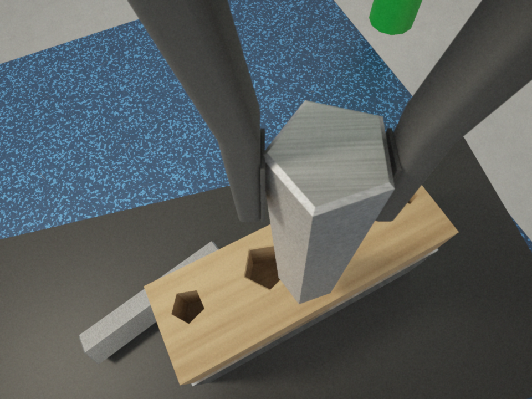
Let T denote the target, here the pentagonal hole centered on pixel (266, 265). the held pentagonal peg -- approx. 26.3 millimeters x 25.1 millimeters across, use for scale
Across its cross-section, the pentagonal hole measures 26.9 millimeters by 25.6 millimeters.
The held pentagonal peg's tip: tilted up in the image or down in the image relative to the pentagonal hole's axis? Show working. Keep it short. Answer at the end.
Tip at (306, 277)
50 mm back along its center line: (311, 250)
If it were straight, that would be at (316, 246)
The difference has a component of 3.5 px down in the image
At about 2.57 px/mm, that's 3.5 / 2.57 = 1.4 mm
Its rear end leans asin(1.4 / 50) = 2° that way, so its tip points up in the image
Answer: Up
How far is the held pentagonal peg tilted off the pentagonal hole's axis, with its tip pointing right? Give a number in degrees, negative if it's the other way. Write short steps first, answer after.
Tip at (306, 277)
50 mm back along its center line: (311, 250)
If it were straight, that would be at (316, 246)
The difference has a component of 5.3 px left
At about 2.67 px/mm, that's 5.3 / 2.67 = 2.0 mm
Its rear end leans asin(2.0 / 50) = 2° that way, so its tip points right
Answer: +2
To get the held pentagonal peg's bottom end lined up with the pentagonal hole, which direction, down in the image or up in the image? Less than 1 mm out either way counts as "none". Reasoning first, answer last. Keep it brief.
Tip at (306, 277), pentagonal hole at (266, 265)
Gap along the axis ≈ 30.0 mm
Pushed straight in, it lands at (302, 289)
Its miss has a component of 23.9 px down in the image
Scale that way ≈ 1.71 px/mm
Offset = 23.9 / 1.71 = 14.0 mm
Answer: Up
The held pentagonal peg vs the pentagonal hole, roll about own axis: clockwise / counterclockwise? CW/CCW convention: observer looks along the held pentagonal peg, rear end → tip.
Clockwise
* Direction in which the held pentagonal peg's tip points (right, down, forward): [0.06, 0.40, 0.92]
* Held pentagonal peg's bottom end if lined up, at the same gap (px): (265, 250)
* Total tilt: 3 degrees
